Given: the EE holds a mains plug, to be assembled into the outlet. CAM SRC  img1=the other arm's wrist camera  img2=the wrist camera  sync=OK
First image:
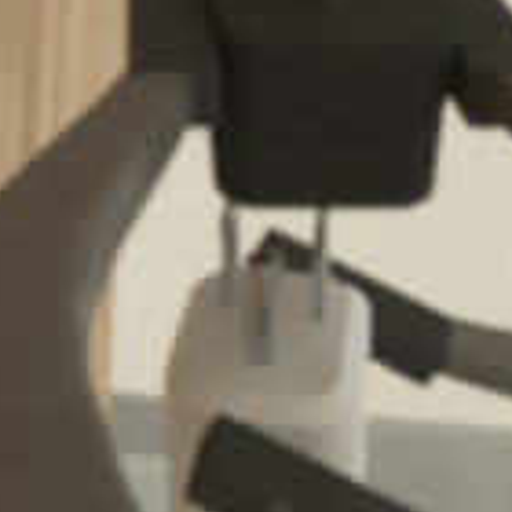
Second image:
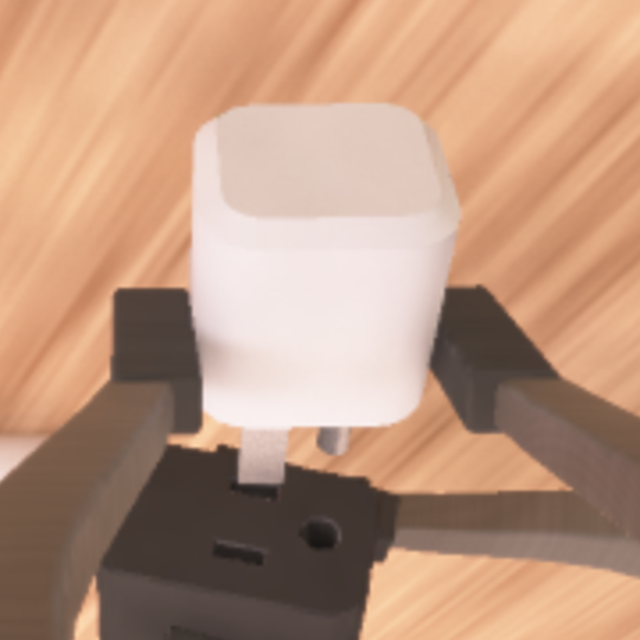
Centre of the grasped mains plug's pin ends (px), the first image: [269, 229]
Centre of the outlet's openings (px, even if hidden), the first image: [308, 146]
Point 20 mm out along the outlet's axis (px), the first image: [298, 269]
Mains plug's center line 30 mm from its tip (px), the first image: [269, 397]
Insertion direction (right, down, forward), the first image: [0.00, -0.88, -0.47]
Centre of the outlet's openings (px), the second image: [281, 525]
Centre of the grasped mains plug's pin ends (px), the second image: [292, 445]
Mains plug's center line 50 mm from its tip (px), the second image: [322, 175]
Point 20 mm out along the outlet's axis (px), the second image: [291, 435]
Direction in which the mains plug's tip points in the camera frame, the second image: [0.02, 0.71, 0.71]
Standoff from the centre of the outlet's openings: 13 mm
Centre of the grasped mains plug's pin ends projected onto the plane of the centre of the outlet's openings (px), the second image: [285, 504]
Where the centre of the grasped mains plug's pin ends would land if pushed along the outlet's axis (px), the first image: [274, 145]
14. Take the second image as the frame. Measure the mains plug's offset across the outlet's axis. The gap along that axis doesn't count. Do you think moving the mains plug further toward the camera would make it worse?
No
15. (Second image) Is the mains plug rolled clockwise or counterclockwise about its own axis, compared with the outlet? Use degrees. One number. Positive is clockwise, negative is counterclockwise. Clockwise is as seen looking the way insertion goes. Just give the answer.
-14
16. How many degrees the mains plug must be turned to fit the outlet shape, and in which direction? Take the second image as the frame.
14° clockwise
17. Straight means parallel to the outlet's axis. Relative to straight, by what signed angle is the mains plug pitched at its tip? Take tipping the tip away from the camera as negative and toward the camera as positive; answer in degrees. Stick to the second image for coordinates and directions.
-3°
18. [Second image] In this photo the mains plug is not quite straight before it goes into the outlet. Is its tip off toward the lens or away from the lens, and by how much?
Away from the lens, 3°
